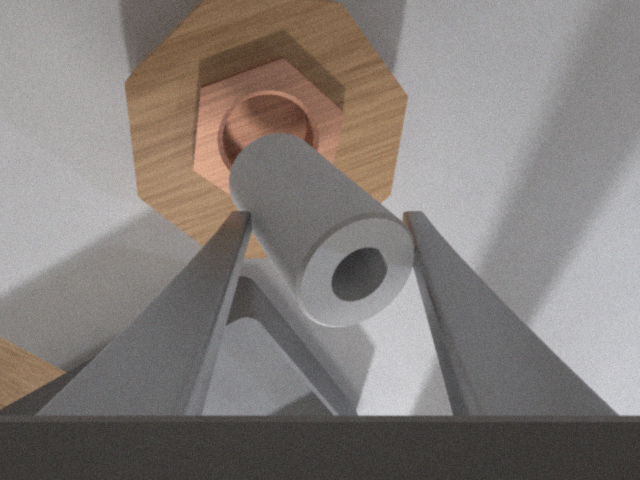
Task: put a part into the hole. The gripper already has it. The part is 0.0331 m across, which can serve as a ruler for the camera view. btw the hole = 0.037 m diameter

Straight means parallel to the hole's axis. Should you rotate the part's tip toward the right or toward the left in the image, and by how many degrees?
Toward the right, 12°

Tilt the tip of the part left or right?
Right

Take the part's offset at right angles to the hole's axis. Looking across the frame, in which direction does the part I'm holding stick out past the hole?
To the left.

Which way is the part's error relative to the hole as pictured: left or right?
Left

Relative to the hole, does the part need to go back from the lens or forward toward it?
Forward toward the lens, 1.9 mm.

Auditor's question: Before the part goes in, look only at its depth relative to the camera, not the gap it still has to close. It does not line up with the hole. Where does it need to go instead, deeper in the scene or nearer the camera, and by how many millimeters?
Nearer the camera, 1.9 mm

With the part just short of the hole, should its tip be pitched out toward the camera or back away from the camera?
Back away from the camera

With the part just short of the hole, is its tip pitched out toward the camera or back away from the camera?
Out toward the camera

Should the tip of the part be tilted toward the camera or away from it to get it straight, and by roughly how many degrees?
Away from the camera, 3°
